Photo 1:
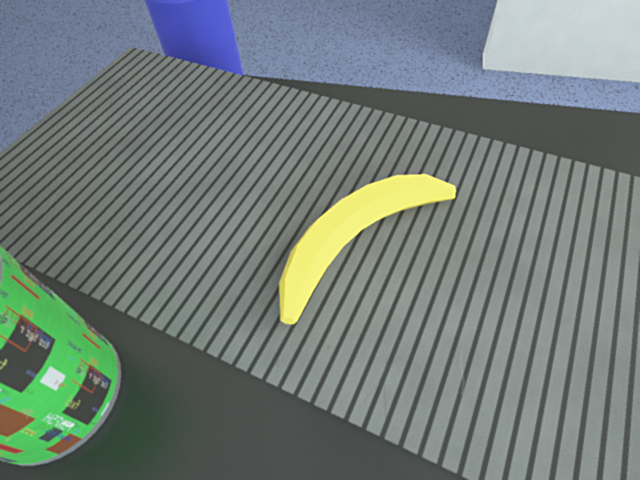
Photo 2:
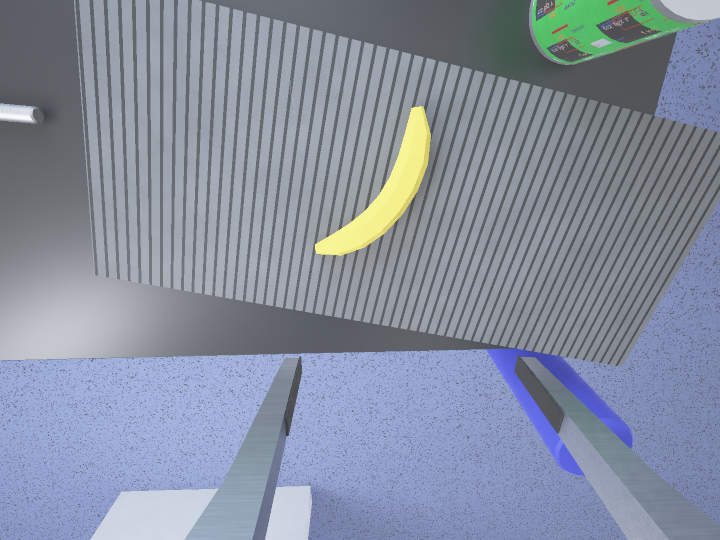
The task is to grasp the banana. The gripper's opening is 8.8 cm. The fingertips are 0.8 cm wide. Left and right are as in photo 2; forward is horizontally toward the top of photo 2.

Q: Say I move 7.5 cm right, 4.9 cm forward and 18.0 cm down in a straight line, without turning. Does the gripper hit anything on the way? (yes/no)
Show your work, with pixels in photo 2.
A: Path of the gripper's tip: (409, 364) to (466, 184)
Height above the table: 19.0 cm to 0.9 cm
After 18.6 cm, a finger hits the banana at (409, 194).
Answer: yes
